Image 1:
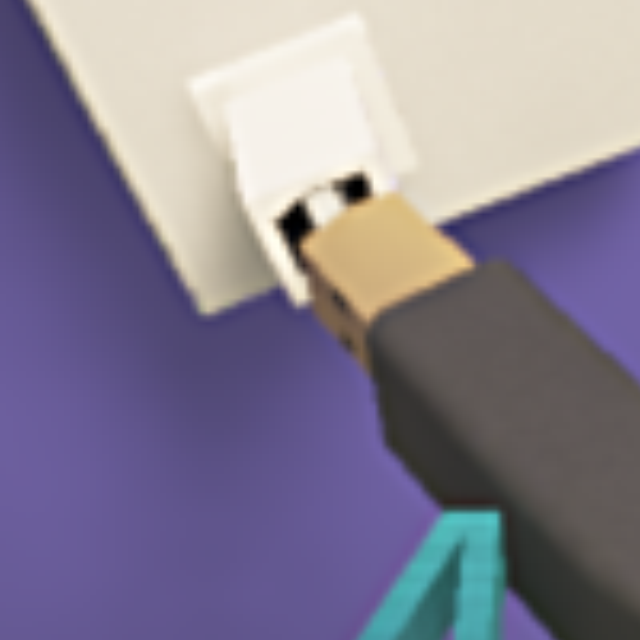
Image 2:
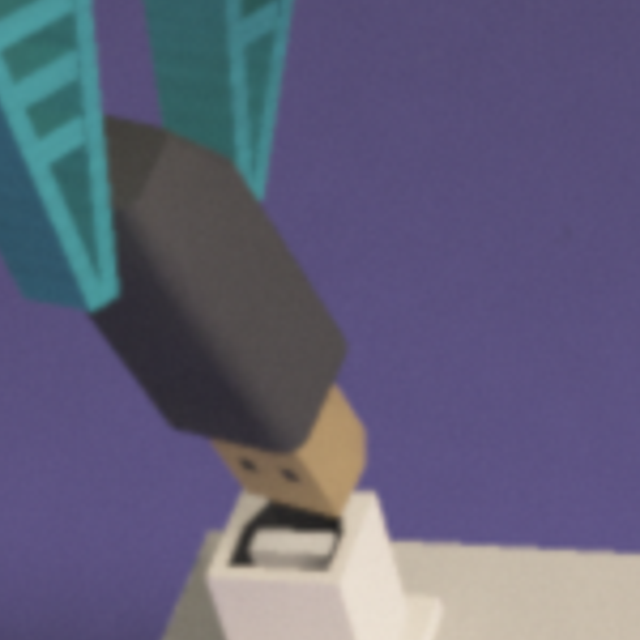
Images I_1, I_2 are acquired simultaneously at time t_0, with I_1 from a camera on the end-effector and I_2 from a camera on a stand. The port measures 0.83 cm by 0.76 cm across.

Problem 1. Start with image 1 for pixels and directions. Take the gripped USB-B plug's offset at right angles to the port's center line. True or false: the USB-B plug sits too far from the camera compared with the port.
False
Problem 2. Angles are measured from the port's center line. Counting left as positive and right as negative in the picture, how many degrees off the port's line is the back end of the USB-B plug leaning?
-19°
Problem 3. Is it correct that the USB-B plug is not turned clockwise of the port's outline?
No
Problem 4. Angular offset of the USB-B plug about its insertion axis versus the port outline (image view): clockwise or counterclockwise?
clockwise
